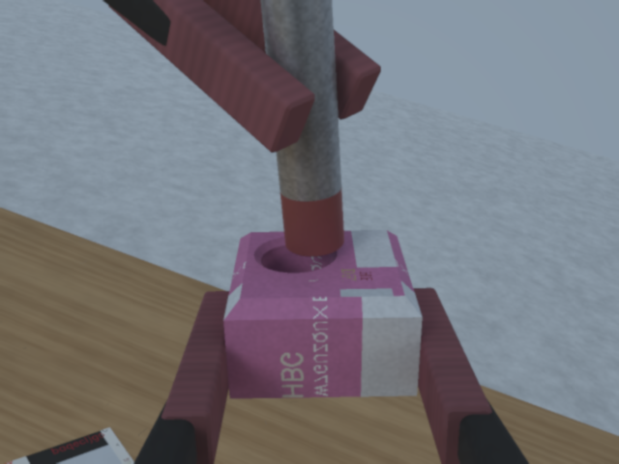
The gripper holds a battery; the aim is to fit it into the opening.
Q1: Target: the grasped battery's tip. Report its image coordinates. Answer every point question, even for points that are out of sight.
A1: [314, 243]
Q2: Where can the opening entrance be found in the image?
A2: [295, 253]
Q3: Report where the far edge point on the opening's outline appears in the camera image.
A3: [295, 238]
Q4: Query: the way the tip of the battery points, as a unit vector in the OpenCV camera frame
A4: [0.07, 0.88, 0.47]
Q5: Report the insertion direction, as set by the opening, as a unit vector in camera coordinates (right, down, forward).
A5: [0.01, 0.91, 0.41]
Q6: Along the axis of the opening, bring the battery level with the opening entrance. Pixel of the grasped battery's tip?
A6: [315, 251]
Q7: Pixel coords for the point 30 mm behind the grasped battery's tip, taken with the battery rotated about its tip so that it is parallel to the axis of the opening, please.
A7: [313, 71]
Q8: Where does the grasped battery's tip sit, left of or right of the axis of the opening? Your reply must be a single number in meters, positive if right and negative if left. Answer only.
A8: 0.0034
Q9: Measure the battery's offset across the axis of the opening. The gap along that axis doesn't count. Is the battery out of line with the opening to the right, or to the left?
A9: right
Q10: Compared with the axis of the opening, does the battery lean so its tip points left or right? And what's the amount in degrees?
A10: Right, 3°
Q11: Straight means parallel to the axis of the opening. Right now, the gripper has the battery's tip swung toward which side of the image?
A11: Right
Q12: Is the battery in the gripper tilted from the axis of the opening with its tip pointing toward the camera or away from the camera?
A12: Away
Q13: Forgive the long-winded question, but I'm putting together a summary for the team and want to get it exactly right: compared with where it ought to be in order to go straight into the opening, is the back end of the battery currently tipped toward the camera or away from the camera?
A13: Toward
